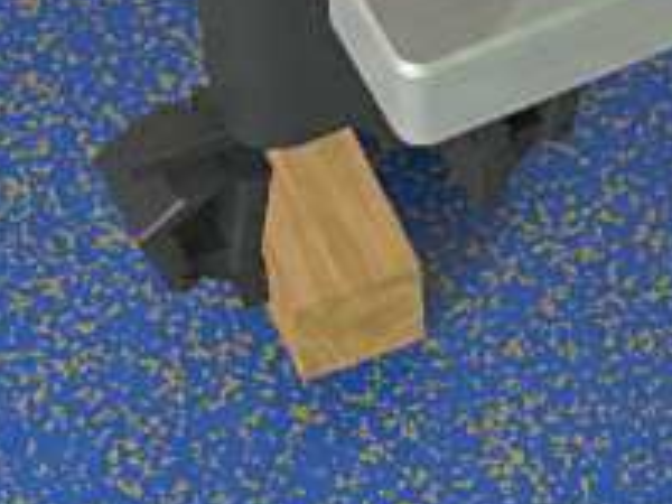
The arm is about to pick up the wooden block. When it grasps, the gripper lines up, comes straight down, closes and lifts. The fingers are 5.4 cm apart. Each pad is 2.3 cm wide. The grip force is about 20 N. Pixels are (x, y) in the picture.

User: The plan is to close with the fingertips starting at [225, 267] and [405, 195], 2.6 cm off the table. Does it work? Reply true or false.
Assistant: true
